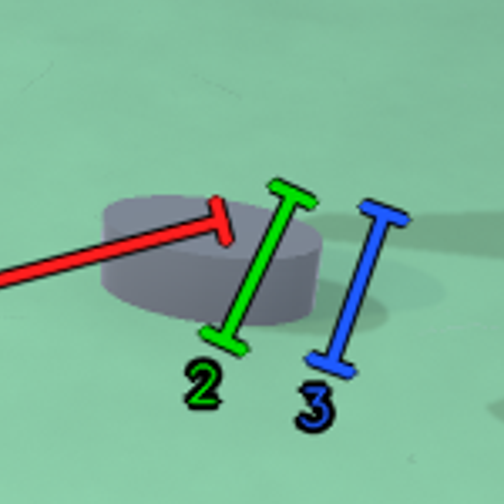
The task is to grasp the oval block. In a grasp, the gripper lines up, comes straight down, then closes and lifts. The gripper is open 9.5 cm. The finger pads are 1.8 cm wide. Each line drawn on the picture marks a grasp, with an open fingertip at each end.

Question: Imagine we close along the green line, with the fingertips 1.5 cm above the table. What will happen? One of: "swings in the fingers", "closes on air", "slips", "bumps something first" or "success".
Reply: success
